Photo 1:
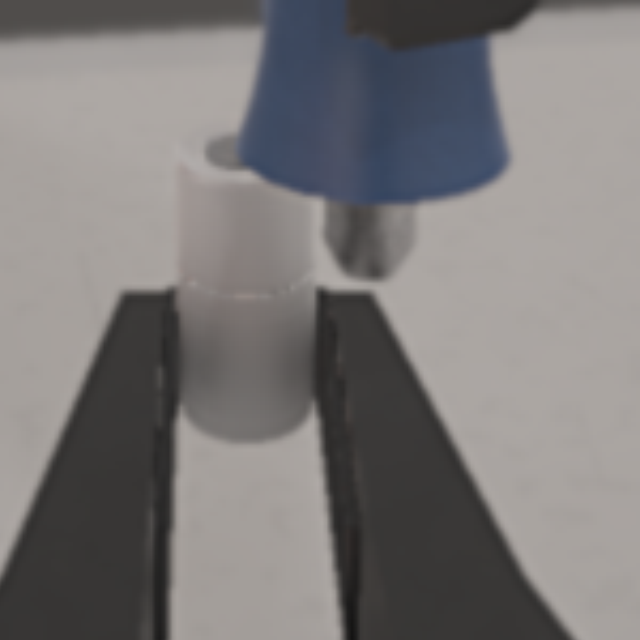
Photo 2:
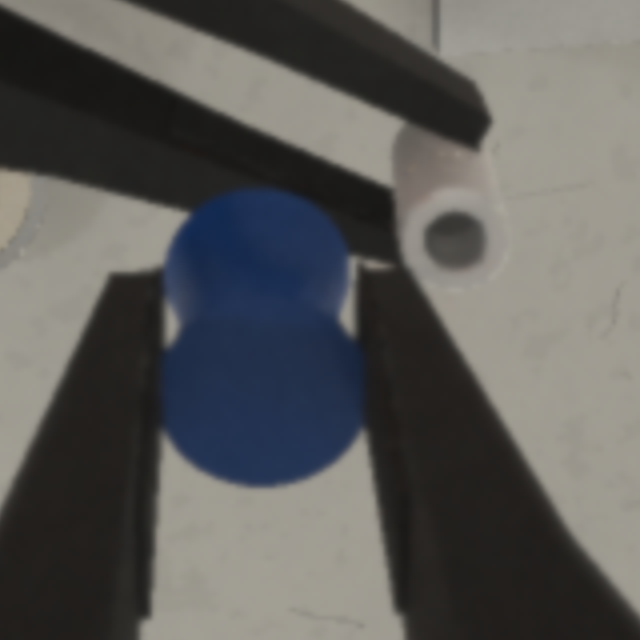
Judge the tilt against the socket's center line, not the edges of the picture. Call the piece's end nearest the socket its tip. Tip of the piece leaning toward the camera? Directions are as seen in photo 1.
Yes
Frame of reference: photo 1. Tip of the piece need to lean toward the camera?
No
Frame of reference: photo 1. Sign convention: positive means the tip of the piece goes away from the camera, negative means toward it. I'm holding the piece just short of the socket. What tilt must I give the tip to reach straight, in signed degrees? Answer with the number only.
5
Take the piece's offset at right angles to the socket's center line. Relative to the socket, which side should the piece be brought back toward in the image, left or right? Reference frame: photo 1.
Left
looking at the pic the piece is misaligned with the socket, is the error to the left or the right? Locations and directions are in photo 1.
to the right
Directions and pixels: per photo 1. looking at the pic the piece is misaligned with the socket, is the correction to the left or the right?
to the left
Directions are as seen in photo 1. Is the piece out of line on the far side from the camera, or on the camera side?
On the camera side, 18.3 mm.
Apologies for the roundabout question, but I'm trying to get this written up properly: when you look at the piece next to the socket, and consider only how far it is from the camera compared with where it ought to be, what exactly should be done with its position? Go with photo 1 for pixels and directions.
Move it farther from the camera
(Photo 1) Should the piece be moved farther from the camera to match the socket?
Yes
